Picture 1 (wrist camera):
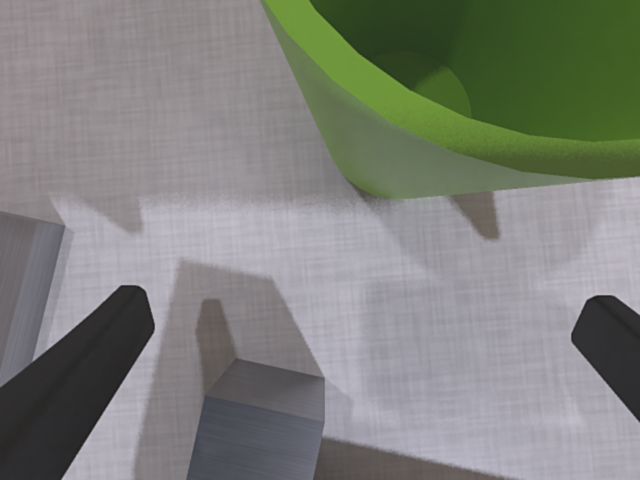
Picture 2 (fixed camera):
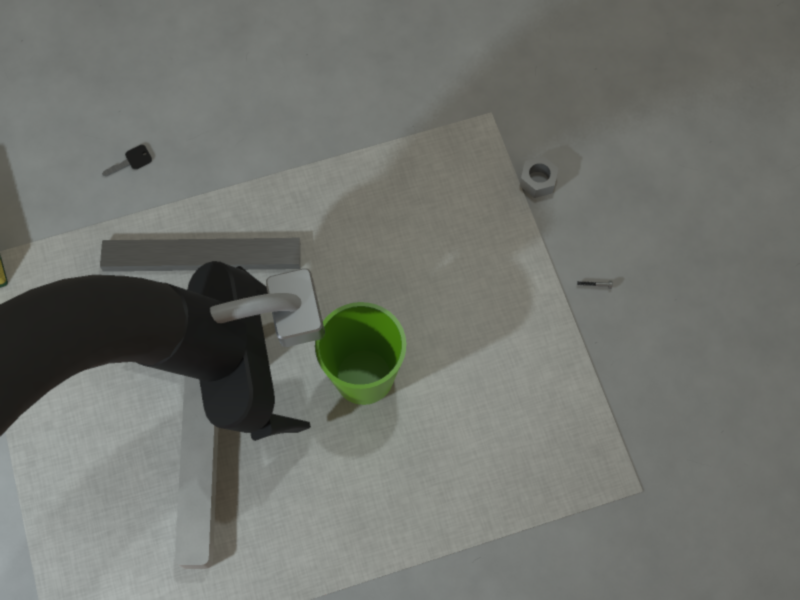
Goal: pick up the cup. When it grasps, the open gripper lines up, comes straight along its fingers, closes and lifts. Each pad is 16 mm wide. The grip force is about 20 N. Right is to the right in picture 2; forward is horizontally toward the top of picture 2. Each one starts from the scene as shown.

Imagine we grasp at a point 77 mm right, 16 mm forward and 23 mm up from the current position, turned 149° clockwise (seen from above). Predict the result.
It slips out as the fingers close.

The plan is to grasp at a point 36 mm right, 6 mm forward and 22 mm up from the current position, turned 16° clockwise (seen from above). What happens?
It slips out as the fingers close.

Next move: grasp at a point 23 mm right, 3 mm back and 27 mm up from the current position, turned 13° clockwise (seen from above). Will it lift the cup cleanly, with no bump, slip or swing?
No.

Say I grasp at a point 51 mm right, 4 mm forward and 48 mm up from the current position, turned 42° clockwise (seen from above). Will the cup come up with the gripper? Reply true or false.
true

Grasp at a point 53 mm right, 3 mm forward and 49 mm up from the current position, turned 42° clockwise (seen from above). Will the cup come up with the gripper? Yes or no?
Yes

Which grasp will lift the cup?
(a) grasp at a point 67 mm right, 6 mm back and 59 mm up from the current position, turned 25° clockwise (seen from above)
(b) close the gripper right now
(a)
